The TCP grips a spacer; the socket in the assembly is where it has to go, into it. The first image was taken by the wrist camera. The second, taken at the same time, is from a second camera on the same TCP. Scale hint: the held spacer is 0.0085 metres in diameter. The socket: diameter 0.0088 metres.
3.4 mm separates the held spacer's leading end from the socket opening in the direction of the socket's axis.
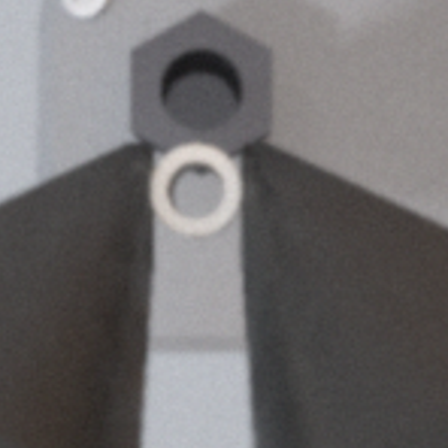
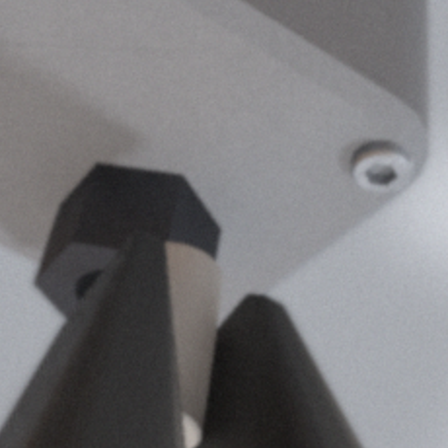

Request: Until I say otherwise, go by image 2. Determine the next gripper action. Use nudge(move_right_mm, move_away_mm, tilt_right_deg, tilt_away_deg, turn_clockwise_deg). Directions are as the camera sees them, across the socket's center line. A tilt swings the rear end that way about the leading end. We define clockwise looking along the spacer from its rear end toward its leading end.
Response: nudge(-4.4, 10.3, -1, 0, 0)
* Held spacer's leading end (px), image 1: (199, 195)
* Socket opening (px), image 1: (201, 89)
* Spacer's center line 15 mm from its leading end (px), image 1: (195, 190)
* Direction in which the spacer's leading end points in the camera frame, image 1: [0.02, 0.09, 1.00]
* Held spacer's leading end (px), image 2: (174, 274)
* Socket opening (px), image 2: (118, 297)
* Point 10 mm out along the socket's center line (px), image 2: (95, 387)
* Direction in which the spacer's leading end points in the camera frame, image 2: [0.15, -0.72, 0.67]
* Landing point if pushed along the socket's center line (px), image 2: (181, 243)
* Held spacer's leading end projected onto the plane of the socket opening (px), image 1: (199, 196)
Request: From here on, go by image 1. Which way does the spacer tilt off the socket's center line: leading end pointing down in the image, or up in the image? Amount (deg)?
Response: 0°
